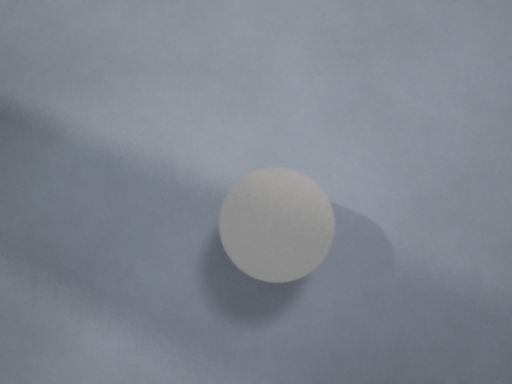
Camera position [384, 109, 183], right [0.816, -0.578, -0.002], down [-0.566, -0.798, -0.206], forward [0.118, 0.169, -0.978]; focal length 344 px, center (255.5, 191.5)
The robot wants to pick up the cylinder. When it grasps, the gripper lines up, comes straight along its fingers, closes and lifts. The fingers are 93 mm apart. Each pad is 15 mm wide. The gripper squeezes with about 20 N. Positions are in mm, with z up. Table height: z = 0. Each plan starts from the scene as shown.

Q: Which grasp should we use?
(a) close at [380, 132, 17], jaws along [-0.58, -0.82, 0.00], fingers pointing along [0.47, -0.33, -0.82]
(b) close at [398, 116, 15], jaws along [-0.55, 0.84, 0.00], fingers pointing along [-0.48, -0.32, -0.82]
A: (b)

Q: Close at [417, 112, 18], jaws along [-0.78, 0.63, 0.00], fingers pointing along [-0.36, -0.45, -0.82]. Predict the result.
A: It's held firmly, and lifts cleanly.

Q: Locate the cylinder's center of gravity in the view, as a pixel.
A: [275, 226]
